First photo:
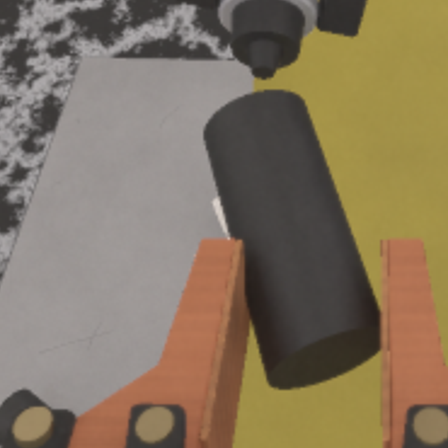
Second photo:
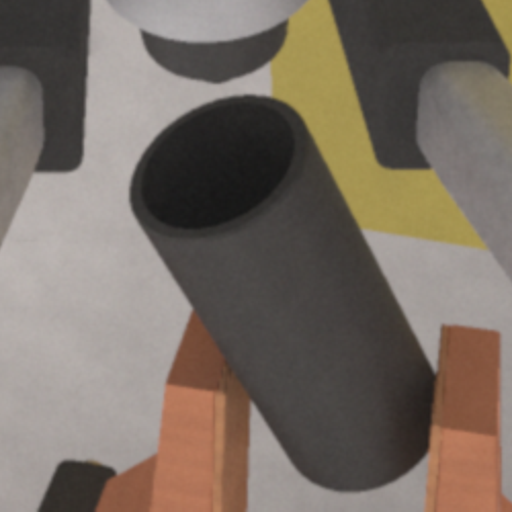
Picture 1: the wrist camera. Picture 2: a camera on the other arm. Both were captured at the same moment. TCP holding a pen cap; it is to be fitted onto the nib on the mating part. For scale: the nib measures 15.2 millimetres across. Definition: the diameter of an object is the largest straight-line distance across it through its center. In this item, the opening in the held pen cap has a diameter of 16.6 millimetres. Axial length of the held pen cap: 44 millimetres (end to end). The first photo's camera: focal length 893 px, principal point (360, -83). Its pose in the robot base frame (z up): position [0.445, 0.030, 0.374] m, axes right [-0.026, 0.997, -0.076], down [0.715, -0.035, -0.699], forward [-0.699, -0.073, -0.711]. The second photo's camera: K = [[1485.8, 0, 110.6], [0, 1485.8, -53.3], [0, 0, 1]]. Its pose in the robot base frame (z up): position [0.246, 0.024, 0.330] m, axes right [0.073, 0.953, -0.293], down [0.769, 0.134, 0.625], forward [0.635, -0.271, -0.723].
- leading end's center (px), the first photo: (255, 121)
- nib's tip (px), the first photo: (263, 73)
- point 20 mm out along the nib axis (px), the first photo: (254, 168)
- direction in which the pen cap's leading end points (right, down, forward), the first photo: [-0.33, -0.68, 0.65]
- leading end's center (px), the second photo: (216, 163)
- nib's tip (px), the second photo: (217, 66)
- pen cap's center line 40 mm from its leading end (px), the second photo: (350, 396)
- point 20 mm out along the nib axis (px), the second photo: (227, 198)
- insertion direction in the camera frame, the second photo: [-0.10, -0.75, -0.66]
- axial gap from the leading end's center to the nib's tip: 12 mm
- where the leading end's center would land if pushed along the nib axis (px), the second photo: (210, 82)
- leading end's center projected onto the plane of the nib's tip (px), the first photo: (260, 66)
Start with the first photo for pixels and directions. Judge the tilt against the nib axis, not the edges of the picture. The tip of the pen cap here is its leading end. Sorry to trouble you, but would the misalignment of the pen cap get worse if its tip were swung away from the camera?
Yes
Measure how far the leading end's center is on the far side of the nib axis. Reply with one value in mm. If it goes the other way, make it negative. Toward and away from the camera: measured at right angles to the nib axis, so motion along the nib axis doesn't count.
-2
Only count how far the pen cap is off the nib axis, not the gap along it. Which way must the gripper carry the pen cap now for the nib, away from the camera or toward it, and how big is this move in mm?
Away from the camera, 2 mm.
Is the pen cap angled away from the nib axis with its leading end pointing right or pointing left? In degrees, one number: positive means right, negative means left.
-20
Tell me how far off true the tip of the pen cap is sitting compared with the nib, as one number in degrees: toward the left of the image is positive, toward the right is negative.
20°
